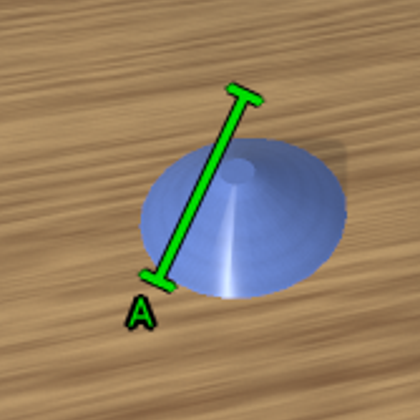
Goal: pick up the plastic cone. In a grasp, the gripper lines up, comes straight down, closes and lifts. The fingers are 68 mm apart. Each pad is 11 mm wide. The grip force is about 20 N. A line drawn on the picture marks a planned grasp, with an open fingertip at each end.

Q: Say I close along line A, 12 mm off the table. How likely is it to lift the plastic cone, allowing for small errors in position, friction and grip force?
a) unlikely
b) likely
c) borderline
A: a
